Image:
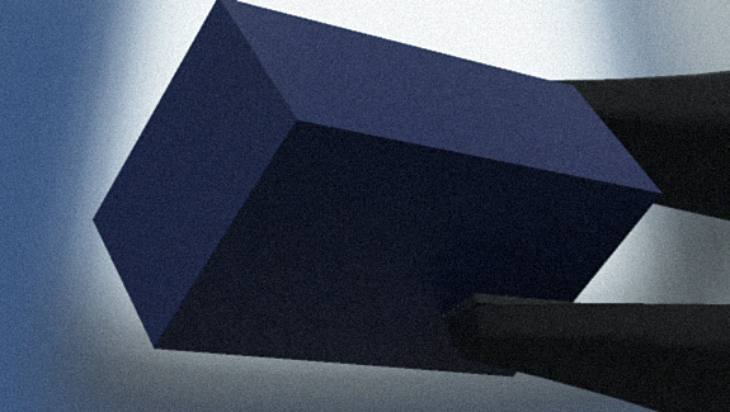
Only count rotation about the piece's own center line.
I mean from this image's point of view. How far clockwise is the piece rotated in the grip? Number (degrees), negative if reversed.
-20.0
